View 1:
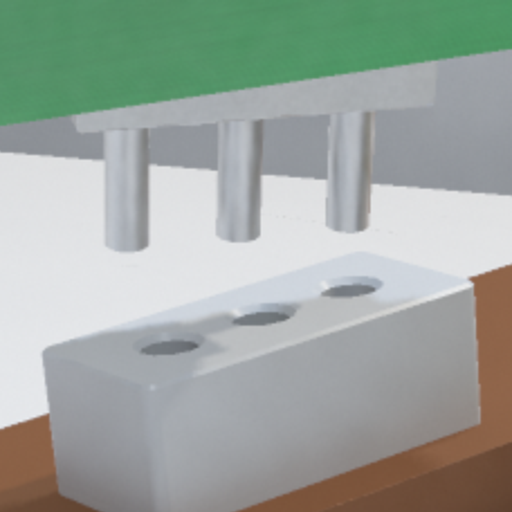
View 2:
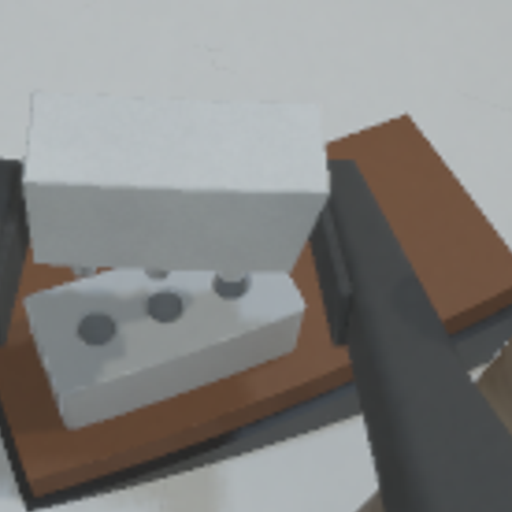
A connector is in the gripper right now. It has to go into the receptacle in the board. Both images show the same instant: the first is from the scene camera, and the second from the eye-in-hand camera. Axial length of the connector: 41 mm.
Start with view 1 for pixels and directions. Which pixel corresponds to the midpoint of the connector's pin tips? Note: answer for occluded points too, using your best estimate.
[237, 233]
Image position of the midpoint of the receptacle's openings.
[260, 314]
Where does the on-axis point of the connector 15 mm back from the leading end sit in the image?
[241, 95]
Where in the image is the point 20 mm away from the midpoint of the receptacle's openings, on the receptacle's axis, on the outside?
[243, 125]
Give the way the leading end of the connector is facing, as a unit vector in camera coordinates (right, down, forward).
[-0.03, 0.81, 0.59]
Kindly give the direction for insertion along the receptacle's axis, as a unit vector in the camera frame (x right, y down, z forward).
[0.08, 0.88, 0.47]
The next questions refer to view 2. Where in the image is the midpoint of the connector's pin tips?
[157, 267]
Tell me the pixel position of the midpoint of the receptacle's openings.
[164, 304]
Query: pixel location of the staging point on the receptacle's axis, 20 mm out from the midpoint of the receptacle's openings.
[163, 240]
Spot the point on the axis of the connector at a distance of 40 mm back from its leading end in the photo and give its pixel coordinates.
[177, 147]
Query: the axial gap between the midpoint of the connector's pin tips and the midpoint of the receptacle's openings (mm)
8.3 mm
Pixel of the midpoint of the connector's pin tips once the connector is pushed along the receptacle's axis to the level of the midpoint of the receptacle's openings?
[158, 292]
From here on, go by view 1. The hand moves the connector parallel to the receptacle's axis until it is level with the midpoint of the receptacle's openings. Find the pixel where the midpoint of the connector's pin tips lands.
[244, 310]
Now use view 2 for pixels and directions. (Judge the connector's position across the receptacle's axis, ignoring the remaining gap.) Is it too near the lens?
No
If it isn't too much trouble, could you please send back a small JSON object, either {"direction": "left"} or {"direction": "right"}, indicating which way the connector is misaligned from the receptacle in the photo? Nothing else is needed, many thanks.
{"direction": "left"}
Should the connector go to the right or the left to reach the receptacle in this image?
The right
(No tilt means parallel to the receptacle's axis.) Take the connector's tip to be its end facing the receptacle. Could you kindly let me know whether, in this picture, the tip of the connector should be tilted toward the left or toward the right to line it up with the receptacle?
The tip should be tilted toward the right.
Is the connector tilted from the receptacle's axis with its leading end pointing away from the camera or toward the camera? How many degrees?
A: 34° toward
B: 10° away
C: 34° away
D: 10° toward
B
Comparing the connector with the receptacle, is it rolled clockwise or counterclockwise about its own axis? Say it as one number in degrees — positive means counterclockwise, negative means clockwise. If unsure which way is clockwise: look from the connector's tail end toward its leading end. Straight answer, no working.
-22
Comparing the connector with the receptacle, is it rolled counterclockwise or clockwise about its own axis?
Clockwise
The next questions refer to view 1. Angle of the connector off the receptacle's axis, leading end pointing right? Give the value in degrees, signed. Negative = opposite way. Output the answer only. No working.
-6
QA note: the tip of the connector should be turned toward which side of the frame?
Right
